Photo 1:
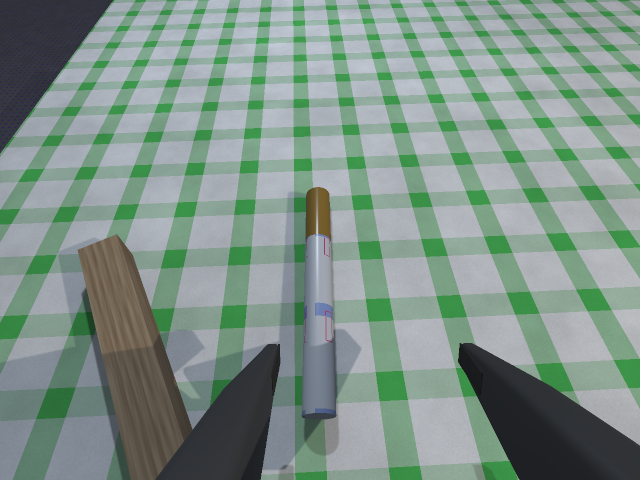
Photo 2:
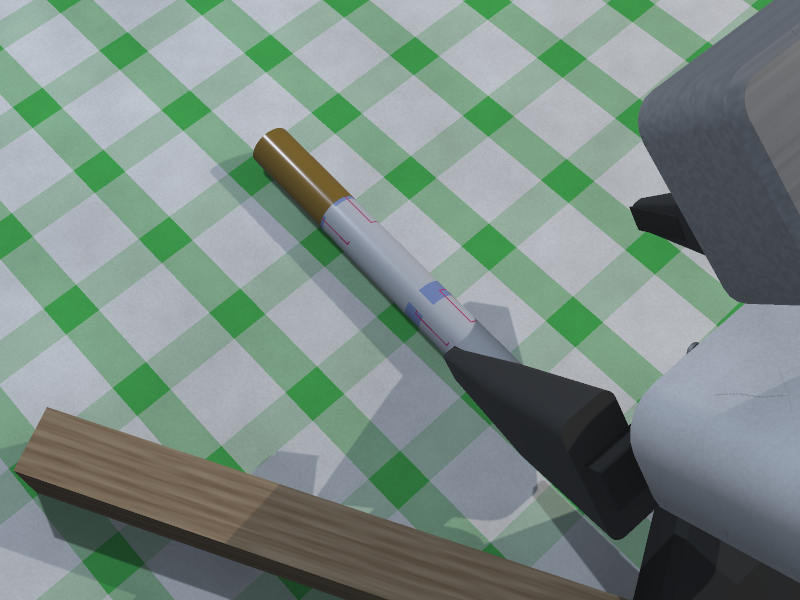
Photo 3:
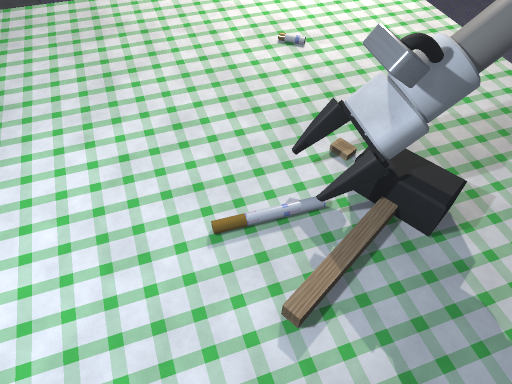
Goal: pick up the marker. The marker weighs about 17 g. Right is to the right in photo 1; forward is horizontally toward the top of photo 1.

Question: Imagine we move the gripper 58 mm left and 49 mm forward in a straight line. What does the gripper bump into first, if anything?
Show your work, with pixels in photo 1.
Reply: Path of the gripper's tip: [369, 353] to [245, 257]
Height above the table: 40 mm to 40 mm
Nothing is in the way.
Answer: Nothing
